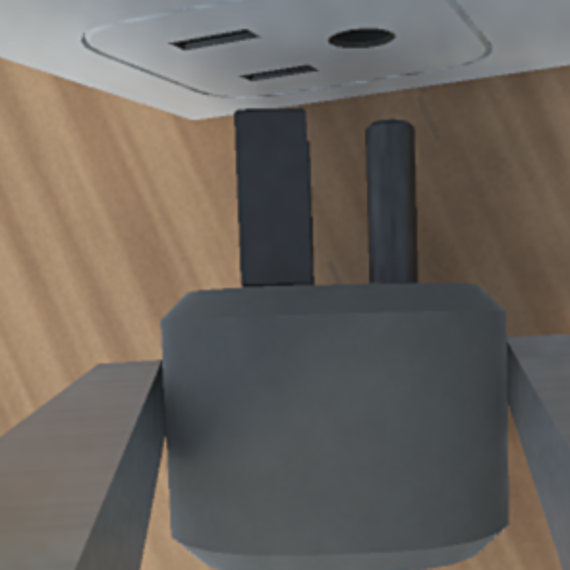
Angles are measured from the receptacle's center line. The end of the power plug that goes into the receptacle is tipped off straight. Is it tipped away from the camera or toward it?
away

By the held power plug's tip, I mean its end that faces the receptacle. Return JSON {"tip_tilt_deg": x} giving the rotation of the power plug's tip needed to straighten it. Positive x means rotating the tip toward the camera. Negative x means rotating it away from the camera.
{"tip_tilt_deg": 2}

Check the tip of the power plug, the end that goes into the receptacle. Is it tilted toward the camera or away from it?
Away from it

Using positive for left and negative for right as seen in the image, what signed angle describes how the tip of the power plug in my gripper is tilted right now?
-2°

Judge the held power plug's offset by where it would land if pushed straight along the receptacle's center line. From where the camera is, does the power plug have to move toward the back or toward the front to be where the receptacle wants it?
front

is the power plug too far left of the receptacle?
no
